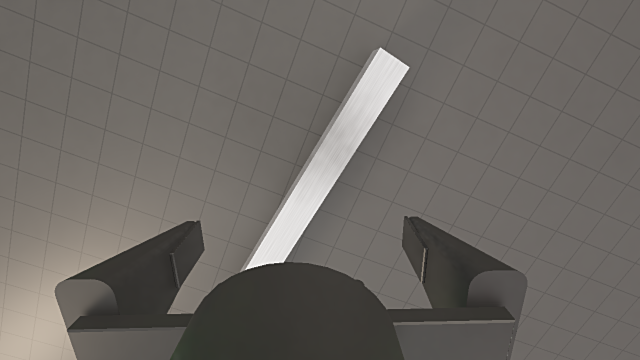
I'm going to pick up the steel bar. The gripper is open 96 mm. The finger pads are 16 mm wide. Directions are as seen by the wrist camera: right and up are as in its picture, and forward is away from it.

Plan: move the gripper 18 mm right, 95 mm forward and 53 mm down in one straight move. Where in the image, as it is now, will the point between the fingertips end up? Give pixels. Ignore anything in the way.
(331, 279)

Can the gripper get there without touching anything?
No.
